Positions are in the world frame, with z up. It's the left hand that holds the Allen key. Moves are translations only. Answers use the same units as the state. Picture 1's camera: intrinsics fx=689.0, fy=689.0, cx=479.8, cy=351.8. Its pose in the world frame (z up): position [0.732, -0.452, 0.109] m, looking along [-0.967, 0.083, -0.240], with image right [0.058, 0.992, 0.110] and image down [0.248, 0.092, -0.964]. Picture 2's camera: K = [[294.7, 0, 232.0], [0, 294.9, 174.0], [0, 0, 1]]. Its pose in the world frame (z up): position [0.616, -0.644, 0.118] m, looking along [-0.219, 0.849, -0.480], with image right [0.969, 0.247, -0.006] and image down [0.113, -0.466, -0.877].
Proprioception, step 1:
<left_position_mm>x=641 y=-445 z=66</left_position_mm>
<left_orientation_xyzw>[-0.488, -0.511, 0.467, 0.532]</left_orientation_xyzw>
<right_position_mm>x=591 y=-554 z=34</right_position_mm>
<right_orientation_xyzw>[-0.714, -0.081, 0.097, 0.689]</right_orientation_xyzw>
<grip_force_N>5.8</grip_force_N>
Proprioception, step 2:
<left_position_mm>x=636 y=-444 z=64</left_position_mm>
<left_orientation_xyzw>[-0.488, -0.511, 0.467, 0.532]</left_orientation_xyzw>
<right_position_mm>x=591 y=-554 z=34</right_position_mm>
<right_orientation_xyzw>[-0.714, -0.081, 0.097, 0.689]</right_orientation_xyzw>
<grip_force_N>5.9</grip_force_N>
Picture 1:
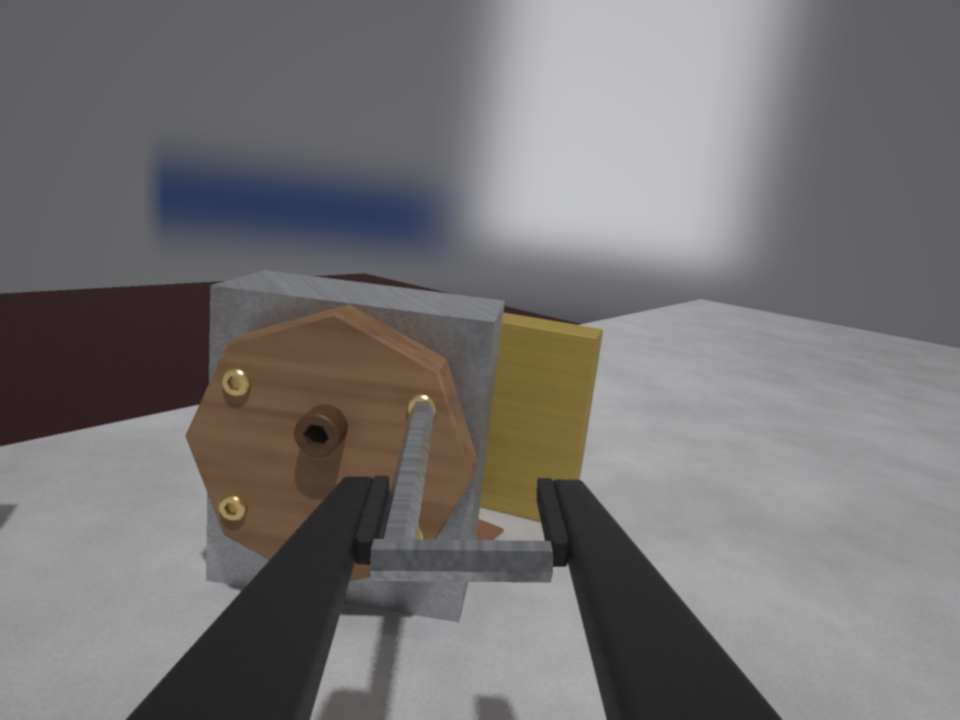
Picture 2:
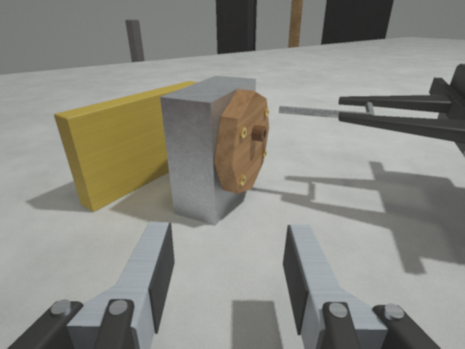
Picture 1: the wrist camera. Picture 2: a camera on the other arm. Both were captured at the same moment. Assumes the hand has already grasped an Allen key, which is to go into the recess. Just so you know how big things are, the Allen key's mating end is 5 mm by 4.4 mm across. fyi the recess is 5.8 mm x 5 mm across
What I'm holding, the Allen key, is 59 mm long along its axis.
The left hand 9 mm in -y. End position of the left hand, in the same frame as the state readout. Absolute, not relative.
x=636 y=-453 z=64
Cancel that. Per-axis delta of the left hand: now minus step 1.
x=-5 y=1 z=-2
